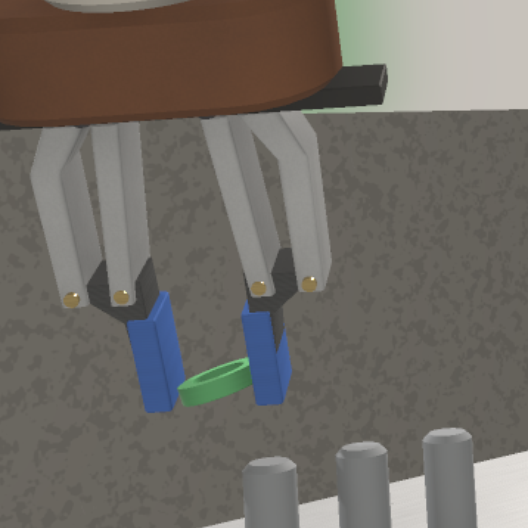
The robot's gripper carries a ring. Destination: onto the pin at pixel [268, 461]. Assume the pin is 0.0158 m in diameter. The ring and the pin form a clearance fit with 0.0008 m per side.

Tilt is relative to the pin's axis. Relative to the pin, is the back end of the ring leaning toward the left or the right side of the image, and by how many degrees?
Toward the left side, 16 degrees
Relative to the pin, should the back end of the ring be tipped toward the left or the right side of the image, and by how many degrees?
Toward the right side, 16 degrees
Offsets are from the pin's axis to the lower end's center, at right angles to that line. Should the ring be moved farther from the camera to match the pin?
No
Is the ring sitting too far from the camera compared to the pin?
Yes
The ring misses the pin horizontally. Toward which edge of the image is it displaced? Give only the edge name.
left
